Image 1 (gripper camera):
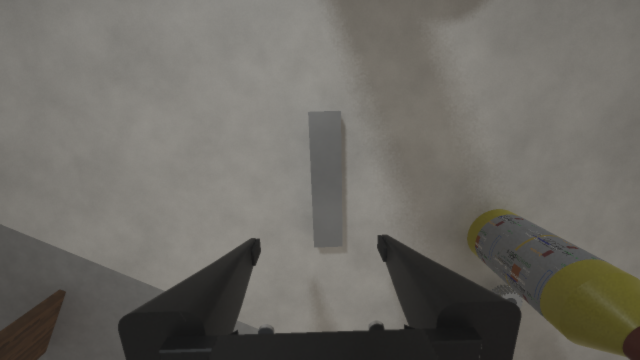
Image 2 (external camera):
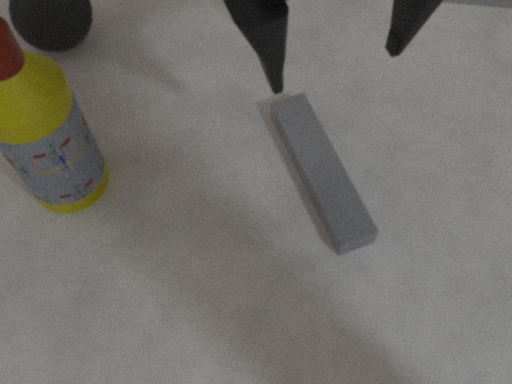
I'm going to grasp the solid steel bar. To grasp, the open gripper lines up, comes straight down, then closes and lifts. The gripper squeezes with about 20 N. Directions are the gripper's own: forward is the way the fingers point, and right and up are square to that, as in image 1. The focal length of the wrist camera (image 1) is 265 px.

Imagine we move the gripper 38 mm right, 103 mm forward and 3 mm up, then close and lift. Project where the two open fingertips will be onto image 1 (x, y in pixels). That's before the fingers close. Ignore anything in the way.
[319, 190] and [392, 188]

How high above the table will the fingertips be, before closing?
3 mm

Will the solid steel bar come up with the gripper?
No
